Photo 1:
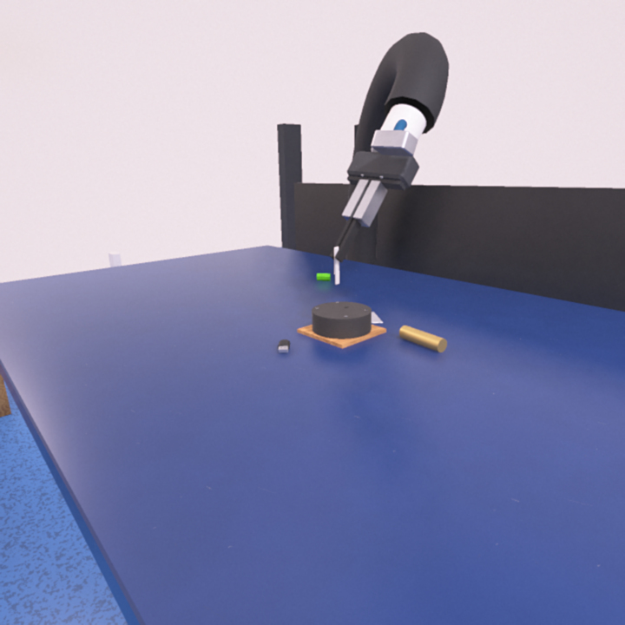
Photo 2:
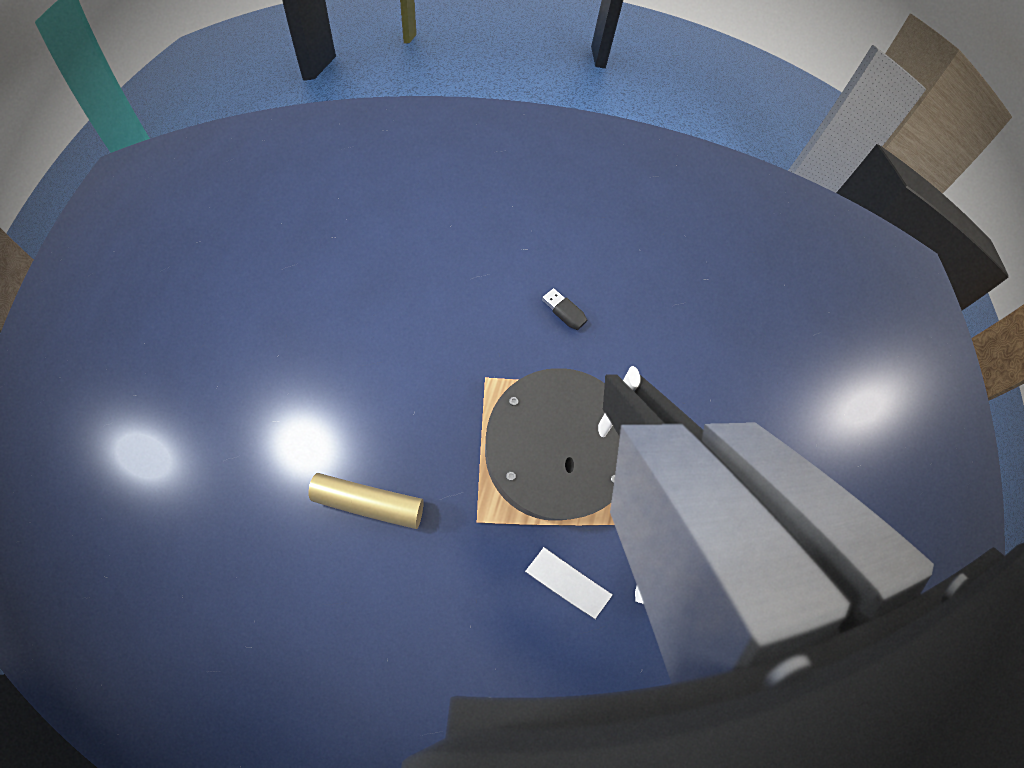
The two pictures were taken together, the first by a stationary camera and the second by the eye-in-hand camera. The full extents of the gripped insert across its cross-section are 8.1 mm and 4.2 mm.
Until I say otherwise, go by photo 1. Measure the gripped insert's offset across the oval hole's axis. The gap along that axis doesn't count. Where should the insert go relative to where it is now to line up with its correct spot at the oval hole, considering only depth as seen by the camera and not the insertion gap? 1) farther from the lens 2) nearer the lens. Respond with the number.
1

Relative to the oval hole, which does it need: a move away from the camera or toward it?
away

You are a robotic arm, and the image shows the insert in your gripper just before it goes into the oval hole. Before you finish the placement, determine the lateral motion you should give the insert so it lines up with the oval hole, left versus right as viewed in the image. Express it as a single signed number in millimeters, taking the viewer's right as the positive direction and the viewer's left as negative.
+13.5 mm

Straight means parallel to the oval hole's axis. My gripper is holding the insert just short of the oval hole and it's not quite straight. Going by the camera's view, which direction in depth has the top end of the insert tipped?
Toward the camera
